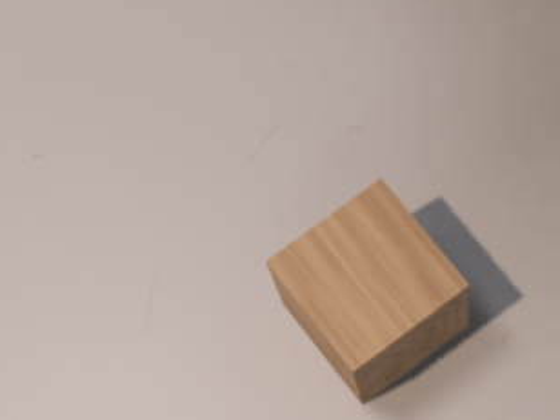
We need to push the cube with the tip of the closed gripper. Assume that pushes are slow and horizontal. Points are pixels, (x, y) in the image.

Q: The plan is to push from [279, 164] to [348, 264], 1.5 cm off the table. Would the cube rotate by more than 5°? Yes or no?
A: No
